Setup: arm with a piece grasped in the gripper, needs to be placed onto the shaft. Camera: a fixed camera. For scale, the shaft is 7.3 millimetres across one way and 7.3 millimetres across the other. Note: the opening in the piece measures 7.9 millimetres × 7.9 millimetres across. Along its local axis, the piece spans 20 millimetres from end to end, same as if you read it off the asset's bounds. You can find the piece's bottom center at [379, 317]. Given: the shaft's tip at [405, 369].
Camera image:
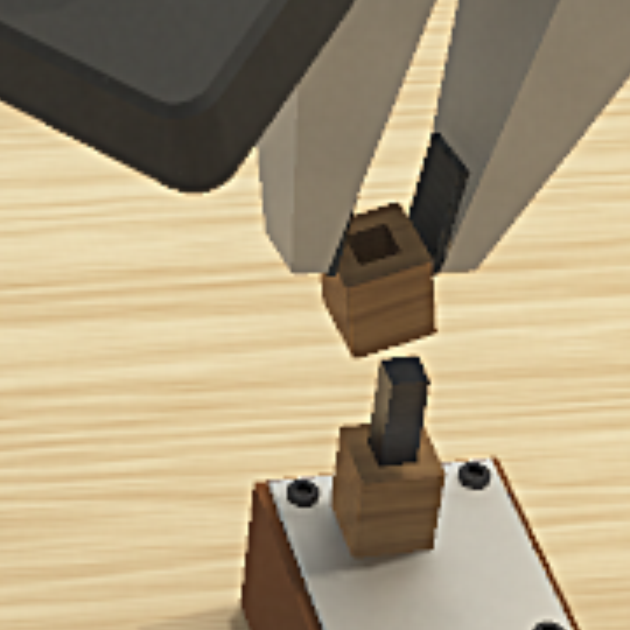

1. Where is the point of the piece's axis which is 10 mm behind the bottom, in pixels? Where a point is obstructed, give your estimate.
[376, 280]

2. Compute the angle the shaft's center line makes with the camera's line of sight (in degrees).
50

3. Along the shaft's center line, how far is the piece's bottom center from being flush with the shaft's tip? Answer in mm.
9.8 mm

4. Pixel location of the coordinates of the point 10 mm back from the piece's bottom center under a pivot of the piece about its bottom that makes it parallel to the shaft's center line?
[385, 274]

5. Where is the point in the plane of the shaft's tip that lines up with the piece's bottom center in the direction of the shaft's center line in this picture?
[373, 357]

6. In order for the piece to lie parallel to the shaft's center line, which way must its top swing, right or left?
Right

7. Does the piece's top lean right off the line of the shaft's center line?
No

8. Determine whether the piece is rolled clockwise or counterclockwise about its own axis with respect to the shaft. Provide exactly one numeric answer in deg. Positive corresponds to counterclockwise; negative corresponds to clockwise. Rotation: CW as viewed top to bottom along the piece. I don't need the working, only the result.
5

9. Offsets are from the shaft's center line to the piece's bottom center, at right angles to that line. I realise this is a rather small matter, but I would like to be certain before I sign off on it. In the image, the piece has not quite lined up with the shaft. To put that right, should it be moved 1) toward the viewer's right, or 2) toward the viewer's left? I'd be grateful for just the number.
1

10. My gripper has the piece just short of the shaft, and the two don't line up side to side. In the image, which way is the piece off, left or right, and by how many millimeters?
Left, 6.0 mm

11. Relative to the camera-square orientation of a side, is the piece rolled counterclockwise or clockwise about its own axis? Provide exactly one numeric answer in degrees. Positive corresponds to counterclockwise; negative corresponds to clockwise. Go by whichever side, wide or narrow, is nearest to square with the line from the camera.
18

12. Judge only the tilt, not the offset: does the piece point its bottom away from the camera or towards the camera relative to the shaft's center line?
Away

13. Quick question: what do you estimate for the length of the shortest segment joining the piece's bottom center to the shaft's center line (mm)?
6.3
